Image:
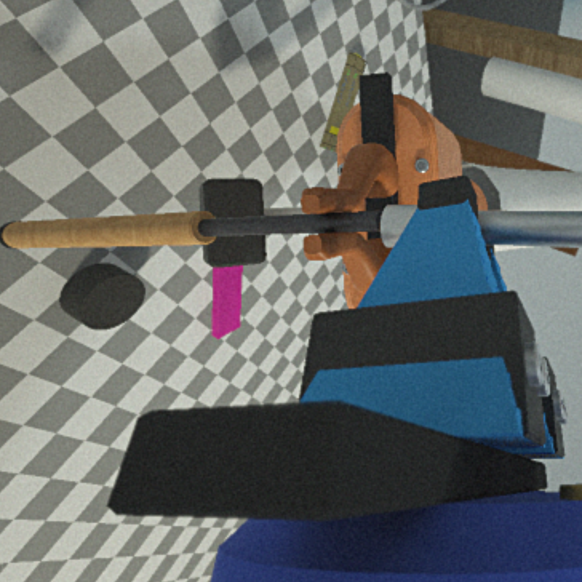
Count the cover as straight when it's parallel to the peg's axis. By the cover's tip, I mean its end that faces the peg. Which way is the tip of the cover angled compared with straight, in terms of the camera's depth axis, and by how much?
Toward the camera, 4.7°
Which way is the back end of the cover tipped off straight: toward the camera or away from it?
The back end is tipped away from the camera.
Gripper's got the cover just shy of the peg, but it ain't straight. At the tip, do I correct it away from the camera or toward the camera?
Away
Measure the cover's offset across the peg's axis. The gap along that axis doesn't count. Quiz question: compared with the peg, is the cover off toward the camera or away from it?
Toward it
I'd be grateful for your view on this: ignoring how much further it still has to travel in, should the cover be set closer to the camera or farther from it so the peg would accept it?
farther
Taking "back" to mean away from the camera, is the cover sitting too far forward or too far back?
too far forward
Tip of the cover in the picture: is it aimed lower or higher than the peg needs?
higher
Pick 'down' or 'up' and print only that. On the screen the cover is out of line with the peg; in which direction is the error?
down
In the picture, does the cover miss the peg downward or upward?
It misses downward in the picture.
